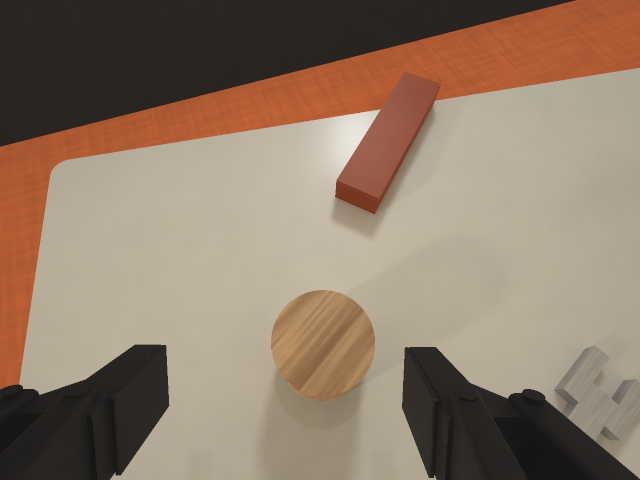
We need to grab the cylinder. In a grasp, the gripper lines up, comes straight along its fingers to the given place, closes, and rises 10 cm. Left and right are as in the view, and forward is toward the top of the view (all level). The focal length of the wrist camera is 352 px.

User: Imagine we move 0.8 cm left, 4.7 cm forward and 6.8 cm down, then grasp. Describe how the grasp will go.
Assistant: A finger hits the cylinder on the way in.

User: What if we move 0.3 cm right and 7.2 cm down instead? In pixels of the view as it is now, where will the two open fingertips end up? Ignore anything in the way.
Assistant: [228, 391] and [378, 392]

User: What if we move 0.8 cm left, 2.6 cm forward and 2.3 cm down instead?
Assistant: [182, 314] and [364, 316]

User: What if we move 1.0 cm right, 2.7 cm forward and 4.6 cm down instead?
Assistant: [237, 326] and [396, 327]
